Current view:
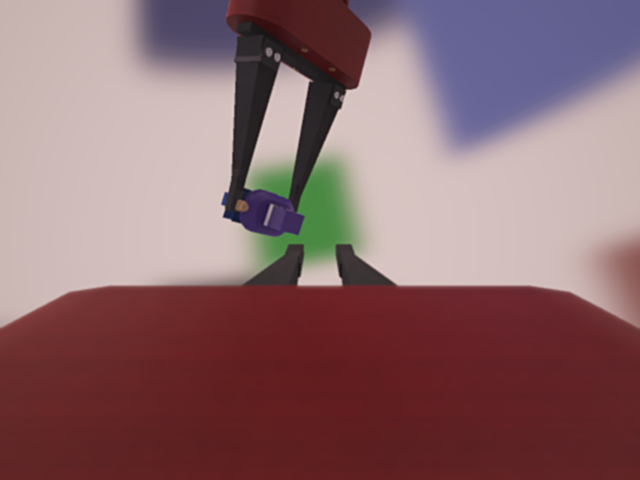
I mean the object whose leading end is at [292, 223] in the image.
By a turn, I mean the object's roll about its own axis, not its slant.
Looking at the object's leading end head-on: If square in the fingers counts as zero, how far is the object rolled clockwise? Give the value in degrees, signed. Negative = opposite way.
6
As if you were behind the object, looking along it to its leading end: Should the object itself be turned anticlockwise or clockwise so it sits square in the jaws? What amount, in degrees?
Clockwise, 6°
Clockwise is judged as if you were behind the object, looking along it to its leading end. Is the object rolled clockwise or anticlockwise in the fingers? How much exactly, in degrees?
Anticlockwise, 6°
